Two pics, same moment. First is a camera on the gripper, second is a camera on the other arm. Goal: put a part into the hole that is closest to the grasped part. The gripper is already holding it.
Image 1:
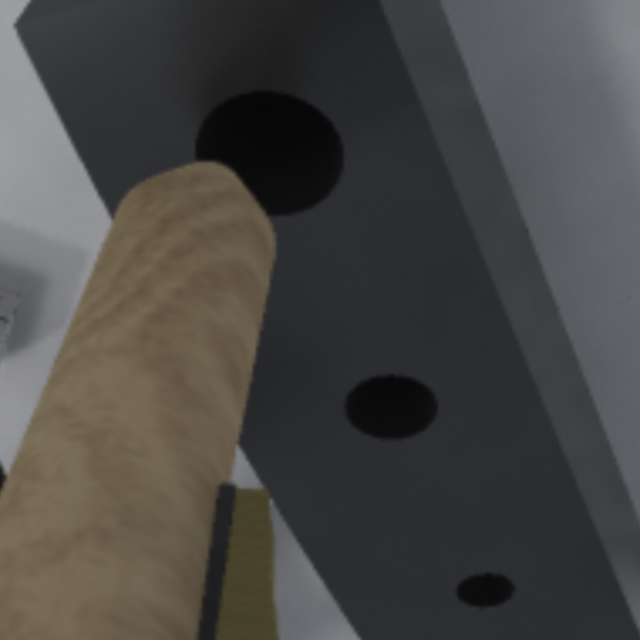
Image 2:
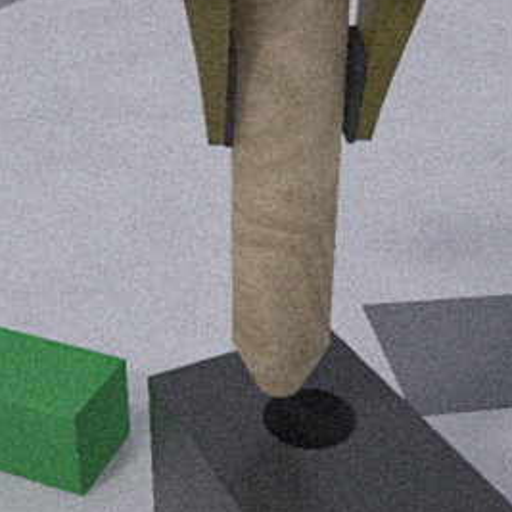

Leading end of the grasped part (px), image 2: (279, 383)
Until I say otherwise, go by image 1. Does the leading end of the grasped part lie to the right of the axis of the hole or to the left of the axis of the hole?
Left
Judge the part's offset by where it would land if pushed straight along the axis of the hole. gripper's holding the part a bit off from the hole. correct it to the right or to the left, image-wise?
to the right
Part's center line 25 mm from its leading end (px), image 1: (177, 292)
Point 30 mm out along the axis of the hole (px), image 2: (317, 311)
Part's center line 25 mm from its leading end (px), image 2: (282, 290)
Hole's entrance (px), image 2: (309, 417)
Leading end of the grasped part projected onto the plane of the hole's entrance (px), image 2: (277, 419)
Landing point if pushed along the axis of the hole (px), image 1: (218, 152)
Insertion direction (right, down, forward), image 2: [-0.03, 0.85, 0.52]
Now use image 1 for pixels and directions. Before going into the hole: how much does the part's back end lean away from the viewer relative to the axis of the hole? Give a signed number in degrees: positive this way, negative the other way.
-1
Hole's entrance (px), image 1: (269, 155)
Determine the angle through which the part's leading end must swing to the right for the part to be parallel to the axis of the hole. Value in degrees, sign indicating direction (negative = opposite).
-1
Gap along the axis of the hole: 10 mm
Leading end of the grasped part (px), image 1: (208, 189)
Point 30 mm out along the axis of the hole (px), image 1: (245, 276)
